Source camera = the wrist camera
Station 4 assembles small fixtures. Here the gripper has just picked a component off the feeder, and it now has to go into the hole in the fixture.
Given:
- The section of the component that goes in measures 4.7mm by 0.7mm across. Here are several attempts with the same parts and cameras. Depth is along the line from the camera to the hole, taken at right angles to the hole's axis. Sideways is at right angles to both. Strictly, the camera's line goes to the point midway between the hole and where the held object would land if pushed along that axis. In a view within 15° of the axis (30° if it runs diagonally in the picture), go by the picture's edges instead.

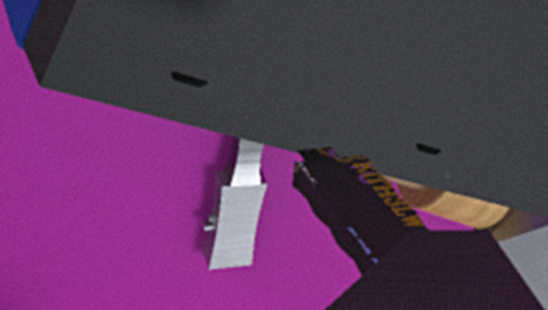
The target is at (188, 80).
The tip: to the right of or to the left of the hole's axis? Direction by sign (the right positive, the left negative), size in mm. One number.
+8.3
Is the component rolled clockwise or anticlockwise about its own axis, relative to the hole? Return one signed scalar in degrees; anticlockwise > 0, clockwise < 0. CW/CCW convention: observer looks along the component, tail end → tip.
+20
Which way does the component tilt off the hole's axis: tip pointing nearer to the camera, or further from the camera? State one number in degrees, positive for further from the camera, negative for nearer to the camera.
+2
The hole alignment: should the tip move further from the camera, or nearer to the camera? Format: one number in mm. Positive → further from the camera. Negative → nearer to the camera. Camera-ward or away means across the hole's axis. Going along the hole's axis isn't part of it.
-5.4
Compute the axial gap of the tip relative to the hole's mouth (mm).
19.2 mm

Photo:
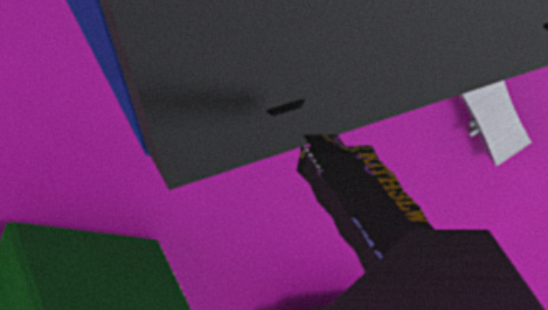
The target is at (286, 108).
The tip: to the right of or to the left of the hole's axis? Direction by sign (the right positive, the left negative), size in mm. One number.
+0.9
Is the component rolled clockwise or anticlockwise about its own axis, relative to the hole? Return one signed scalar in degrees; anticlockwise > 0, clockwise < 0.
-20
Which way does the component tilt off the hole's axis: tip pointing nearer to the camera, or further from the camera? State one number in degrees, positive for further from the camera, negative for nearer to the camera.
-5
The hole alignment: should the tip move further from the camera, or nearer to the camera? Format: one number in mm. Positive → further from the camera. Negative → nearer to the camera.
-0.6
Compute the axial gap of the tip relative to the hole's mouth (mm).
9.0 mm

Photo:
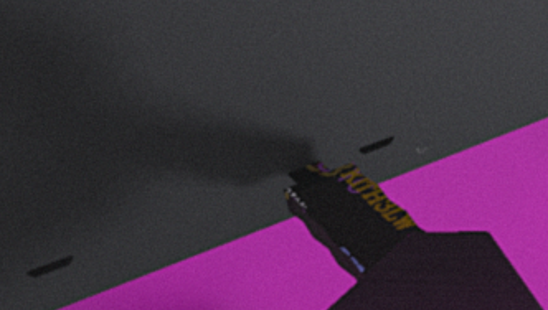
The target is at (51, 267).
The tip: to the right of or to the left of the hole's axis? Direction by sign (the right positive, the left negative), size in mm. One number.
+30.7
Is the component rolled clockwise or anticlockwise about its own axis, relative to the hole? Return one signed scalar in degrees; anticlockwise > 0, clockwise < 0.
+1
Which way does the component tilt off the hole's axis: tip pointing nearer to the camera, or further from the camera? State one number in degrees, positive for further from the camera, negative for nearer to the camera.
+6
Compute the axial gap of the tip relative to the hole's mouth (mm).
0.2 mm

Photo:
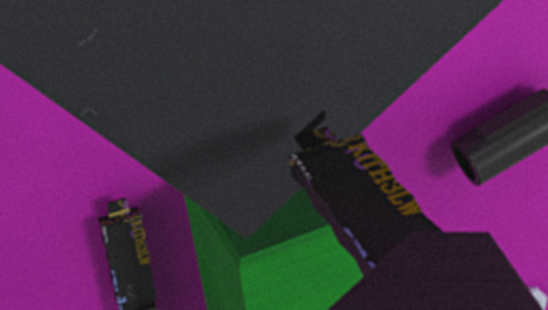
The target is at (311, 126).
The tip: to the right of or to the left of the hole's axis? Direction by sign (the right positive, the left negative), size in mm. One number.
-0.7
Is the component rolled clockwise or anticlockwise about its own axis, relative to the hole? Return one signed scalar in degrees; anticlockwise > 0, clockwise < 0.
-33
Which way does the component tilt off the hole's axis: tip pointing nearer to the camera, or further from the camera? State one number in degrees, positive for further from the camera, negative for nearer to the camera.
-2
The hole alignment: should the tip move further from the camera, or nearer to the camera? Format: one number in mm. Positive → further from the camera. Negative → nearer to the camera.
+2.5
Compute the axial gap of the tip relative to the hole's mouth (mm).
4.2 mm

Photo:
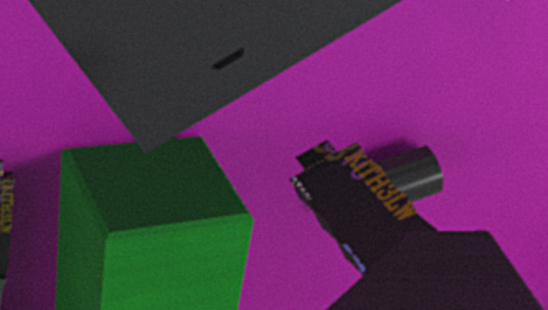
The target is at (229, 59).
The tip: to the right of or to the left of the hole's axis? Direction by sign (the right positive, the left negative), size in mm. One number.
+1.7
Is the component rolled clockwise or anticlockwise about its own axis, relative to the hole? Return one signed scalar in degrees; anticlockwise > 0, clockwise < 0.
-5
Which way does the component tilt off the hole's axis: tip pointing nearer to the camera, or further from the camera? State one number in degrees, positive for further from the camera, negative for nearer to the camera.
+1
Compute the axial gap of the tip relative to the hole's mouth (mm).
26.3 mm

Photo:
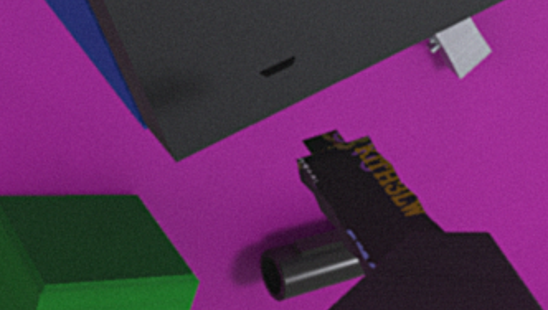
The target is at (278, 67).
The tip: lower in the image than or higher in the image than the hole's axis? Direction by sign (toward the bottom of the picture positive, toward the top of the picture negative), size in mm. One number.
+2.9
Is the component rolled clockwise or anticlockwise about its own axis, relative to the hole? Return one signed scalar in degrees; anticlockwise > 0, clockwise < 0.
-6
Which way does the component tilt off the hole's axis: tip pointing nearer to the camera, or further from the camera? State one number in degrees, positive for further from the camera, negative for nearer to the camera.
+1
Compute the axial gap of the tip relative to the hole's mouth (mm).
14.0 mm

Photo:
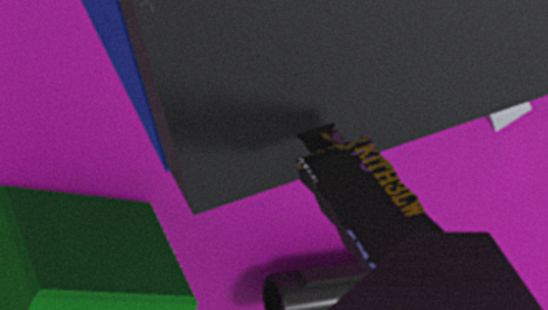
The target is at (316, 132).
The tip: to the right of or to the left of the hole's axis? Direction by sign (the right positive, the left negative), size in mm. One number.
0.0
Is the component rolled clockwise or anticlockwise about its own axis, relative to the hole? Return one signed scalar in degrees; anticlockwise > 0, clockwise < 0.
0
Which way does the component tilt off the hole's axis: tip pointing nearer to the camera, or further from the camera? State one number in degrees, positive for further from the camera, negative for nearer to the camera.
0
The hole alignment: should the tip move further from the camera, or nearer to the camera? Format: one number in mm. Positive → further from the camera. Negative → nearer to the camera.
0.0
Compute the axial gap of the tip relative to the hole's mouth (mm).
1.1 mm

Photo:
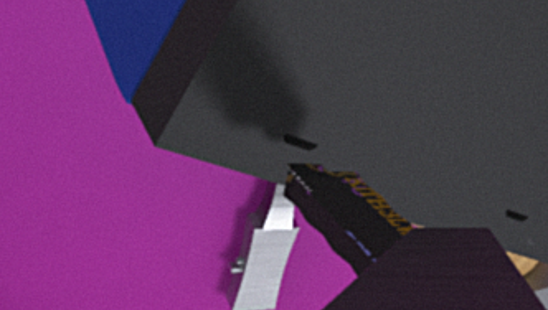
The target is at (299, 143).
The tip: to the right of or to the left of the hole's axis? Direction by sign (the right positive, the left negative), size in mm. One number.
-1.3
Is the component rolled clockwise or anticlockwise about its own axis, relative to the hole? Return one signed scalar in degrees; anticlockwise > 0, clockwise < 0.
+16
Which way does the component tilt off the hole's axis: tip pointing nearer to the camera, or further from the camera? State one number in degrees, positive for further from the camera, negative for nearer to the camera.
+3
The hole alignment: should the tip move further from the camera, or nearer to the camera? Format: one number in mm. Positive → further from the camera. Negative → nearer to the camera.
-0.4
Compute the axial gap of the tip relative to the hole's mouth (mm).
3.6 mm
